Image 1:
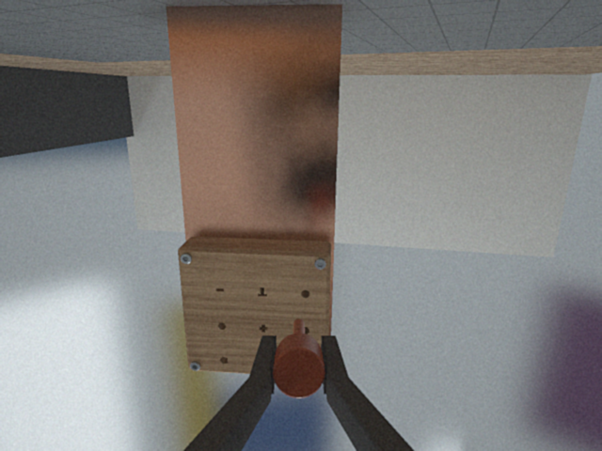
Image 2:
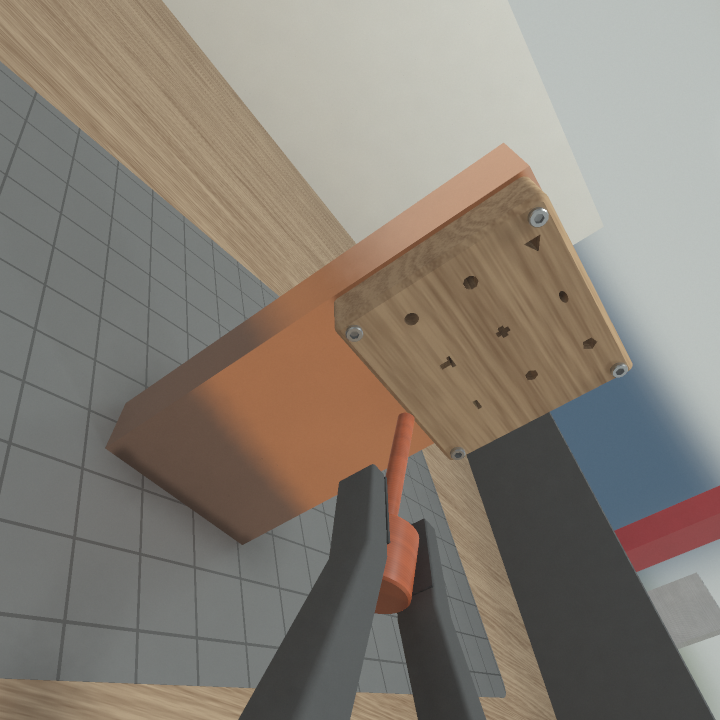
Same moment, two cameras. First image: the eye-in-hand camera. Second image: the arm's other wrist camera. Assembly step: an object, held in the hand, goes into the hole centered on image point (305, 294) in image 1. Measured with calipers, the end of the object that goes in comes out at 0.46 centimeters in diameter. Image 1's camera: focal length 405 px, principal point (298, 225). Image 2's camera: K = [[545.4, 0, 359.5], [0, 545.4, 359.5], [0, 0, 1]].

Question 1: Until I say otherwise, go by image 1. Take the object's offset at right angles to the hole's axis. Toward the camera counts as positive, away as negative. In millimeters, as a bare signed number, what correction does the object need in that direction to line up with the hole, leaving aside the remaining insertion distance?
-9
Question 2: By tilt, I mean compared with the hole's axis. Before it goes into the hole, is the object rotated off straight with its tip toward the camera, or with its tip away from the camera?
It's rotated with its tip away from the camera.
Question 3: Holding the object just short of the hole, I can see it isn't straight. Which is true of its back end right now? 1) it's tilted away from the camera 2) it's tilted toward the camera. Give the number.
2
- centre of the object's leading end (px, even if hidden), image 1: (298, 323)
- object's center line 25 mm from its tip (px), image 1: (298, 343)
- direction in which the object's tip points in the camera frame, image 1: [0.00, -0.05, 1.00]
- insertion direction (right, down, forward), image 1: [0.09, -0.30, 0.95]
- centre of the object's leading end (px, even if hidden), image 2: (406, 417)
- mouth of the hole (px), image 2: (411, 319)
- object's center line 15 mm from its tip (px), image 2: (398, 459)
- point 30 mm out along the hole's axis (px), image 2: (425, 372)
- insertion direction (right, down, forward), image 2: [-0.06, -0.57, 0.82]
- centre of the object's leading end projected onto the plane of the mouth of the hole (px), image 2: (389, 331)
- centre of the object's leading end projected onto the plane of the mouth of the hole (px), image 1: (306, 279)
